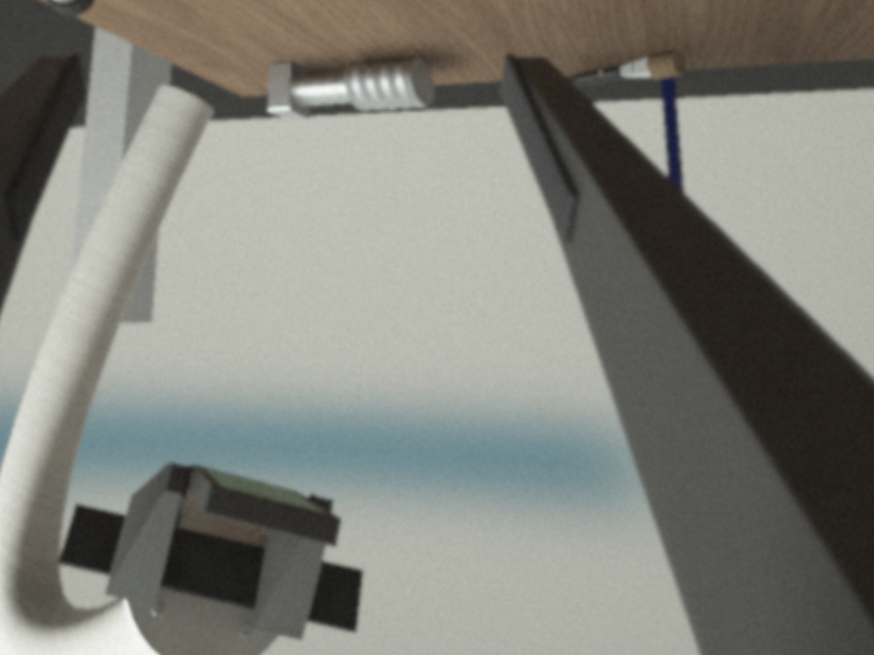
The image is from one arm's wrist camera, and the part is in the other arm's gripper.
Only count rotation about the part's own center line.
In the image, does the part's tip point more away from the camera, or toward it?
toward

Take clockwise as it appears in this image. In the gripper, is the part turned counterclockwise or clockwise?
clockwise

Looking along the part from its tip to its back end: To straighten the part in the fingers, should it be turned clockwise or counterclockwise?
counterclockwise
